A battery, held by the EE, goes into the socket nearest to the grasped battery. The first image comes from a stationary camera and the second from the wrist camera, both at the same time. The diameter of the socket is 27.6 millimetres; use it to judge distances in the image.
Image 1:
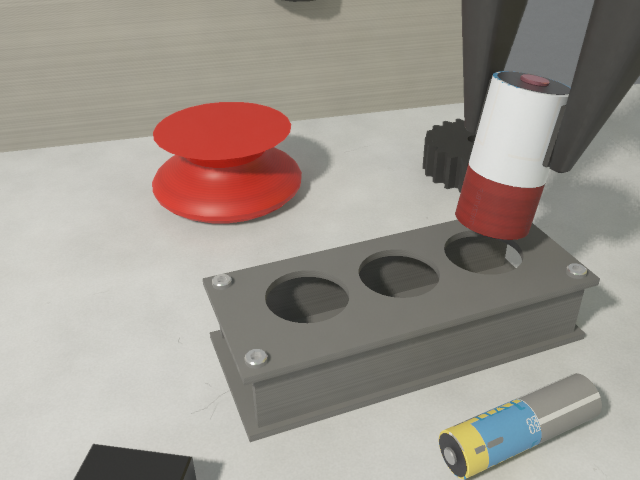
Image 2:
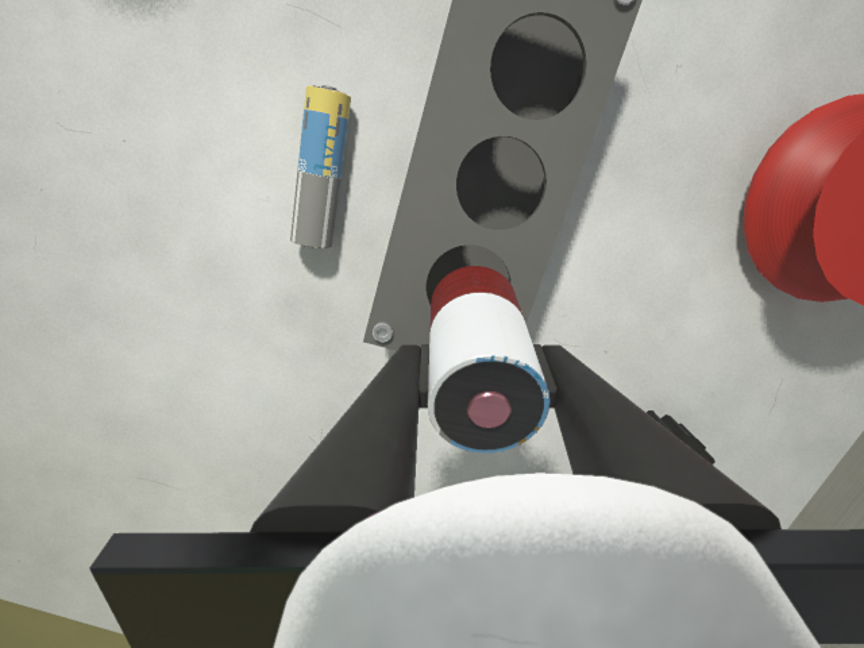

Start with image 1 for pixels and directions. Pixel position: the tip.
(491, 222)
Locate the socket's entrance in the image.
(483, 251)
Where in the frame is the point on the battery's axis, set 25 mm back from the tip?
(511, 156)
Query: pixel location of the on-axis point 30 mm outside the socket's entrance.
(494, 176)
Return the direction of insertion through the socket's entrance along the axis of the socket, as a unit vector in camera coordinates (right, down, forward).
[0.01, 0.83, 0.56]
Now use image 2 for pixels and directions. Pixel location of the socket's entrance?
(468, 287)
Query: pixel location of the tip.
(473, 305)
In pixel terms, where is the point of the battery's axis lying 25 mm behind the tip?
(479, 347)
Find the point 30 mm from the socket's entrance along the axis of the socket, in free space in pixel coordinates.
(478, 312)
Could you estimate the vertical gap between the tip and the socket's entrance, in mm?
10.6 mm
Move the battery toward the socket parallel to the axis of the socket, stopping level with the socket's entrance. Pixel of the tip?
(470, 297)
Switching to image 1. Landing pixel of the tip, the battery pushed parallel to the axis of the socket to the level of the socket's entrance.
(487, 247)
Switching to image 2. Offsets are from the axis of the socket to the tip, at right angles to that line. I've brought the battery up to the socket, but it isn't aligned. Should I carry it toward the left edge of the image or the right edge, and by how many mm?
The left edge, 0.7 mm
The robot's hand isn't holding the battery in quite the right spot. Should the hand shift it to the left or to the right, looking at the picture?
It should shift it to the left.
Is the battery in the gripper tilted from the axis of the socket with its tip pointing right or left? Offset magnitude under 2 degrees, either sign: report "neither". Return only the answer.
neither
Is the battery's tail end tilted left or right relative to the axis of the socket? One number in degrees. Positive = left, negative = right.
1.2
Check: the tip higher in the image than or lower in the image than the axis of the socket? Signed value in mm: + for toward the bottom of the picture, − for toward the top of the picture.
3.2
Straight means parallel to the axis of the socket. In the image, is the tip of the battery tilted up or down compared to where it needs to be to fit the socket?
up
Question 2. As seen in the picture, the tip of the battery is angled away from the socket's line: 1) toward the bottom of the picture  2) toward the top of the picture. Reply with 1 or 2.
2
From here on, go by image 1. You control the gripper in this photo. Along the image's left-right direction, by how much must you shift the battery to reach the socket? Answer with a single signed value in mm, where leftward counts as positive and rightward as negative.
+1.3 mm
